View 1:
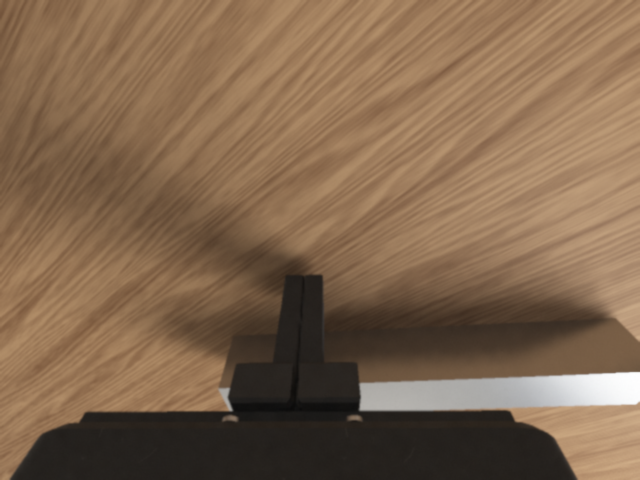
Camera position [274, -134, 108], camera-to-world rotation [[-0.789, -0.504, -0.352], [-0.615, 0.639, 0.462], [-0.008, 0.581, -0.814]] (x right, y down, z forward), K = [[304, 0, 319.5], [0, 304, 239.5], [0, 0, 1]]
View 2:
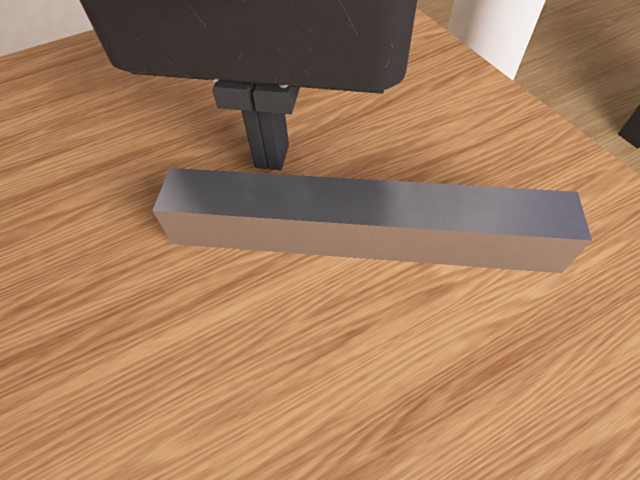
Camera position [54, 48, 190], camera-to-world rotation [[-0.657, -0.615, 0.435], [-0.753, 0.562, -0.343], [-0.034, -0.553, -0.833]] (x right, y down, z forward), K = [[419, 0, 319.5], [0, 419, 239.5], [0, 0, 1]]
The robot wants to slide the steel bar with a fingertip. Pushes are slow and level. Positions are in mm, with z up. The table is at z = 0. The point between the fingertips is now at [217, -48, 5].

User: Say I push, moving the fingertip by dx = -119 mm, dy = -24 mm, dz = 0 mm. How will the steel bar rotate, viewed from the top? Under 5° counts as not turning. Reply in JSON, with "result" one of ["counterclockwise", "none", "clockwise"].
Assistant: {"result": "clockwise"}

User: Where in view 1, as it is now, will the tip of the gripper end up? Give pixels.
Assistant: [496, 360]

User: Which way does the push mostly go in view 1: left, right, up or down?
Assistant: right

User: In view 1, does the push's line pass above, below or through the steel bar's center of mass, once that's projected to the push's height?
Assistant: Above it

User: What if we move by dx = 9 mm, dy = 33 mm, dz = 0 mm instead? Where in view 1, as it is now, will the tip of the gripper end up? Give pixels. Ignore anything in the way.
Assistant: [253, 320]
